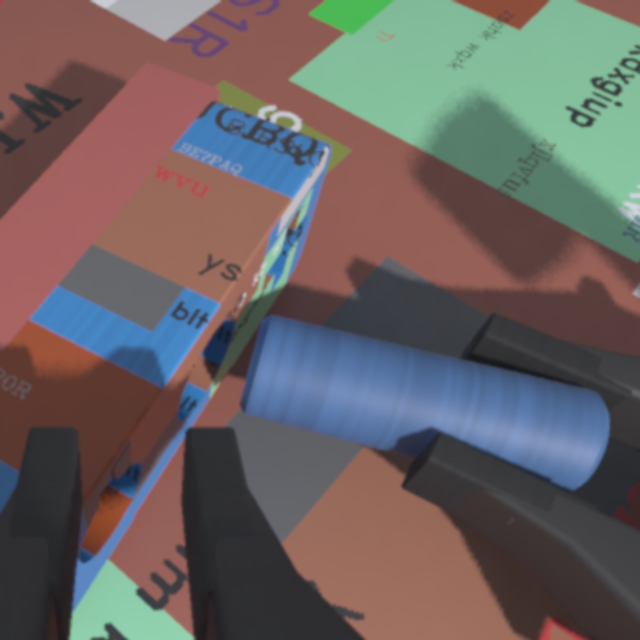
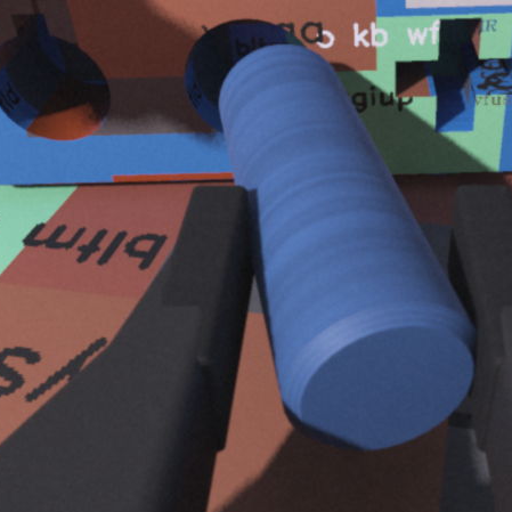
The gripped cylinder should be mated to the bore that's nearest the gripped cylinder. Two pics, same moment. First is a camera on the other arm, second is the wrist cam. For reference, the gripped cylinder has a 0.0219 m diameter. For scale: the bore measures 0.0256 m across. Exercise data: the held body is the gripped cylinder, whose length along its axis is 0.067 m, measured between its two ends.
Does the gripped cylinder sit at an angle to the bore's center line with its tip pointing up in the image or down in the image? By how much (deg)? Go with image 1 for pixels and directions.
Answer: 12° down
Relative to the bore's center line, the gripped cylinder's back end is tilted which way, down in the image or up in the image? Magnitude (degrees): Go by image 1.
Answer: 12° up
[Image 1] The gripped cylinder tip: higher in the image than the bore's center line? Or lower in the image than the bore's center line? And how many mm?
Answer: 5 mm higher
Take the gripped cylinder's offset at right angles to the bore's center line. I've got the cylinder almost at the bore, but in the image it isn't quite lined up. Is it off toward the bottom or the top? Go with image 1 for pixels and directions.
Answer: top
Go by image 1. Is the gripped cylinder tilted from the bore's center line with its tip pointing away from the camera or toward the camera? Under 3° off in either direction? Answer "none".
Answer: Toward
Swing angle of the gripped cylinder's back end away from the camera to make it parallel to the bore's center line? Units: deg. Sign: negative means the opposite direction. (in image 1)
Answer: -8
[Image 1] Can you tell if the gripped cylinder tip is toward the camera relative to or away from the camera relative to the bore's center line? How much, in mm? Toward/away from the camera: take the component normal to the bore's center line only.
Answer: 3 mm away
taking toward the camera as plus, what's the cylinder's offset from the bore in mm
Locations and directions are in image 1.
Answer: -3 mm
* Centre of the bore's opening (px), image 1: [207, 369]
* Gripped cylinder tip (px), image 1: [250, 363]
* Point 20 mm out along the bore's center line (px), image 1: [291, 411]
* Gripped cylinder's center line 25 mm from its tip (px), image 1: [366, 392]
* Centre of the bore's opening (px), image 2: [252, 83]
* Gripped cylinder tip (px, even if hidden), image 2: [280, 98]
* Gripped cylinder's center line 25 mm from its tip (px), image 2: [307, 173]
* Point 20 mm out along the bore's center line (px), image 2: [238, 138]
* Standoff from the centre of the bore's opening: 7 mm
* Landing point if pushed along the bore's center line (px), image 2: [283, 79]
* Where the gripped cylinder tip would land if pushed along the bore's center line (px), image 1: [220, 348]
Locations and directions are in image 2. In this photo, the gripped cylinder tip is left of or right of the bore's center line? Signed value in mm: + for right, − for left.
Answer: 5
